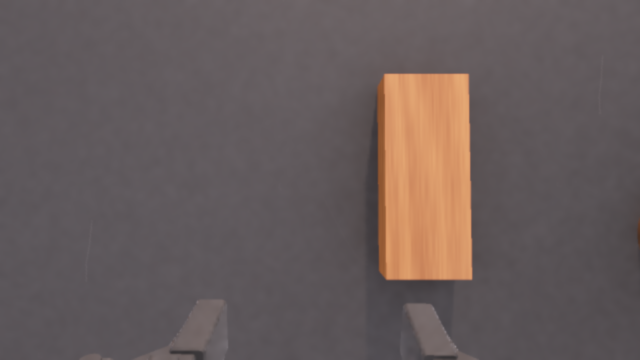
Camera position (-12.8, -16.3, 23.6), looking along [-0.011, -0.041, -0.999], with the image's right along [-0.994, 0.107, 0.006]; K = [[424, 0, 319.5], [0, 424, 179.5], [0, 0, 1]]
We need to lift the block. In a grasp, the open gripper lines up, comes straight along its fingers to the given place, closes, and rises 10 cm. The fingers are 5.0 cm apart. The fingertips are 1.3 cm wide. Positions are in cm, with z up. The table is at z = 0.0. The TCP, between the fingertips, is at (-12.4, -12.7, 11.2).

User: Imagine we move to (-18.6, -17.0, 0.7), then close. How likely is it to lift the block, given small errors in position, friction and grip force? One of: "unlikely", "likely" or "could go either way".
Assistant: likely

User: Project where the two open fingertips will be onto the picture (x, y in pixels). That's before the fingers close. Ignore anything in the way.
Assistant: (375, 173) and (467, 175)

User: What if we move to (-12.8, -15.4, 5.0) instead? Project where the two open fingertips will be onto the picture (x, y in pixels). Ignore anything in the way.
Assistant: (261, 218) and (375, 221)

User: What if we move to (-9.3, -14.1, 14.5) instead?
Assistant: (44, 317) and (279, 322)

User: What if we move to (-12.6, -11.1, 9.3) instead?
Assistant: (252, 353) and (402, 356)

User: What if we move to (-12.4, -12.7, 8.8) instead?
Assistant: (242, 303) and (387, 306)

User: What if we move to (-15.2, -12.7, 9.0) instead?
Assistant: (323, 295) and (469, 298)

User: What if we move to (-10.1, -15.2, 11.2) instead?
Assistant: (142, 243) and (314, 247)

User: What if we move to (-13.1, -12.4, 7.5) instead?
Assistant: (268, 299) and (401, 302)
